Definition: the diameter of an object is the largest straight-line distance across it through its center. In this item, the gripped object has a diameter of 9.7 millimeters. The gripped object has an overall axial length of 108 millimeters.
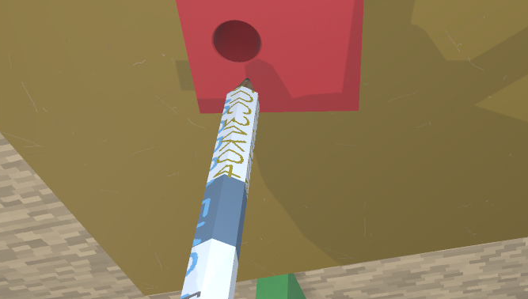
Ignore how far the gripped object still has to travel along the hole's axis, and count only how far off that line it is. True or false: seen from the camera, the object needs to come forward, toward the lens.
True
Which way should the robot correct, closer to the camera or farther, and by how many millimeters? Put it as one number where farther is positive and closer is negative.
-3.3 mm
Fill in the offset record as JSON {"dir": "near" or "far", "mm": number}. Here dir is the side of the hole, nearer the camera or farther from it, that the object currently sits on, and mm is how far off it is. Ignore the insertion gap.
{"dir": "far", "mm": 3.3}
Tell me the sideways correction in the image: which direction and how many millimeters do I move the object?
Left, 4.7 mm
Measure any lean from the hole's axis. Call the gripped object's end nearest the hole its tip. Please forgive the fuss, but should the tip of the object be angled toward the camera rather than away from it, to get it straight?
Yes
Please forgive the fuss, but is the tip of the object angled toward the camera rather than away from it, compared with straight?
No
